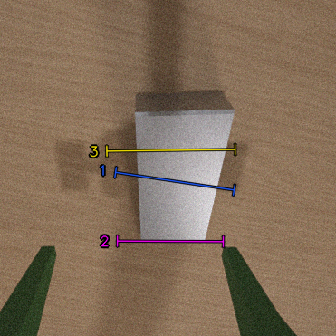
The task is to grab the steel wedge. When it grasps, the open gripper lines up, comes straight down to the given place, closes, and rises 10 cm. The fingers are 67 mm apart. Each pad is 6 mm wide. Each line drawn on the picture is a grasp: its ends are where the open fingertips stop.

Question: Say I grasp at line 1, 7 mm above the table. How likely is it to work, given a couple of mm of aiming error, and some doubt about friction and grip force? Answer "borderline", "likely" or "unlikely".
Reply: likely
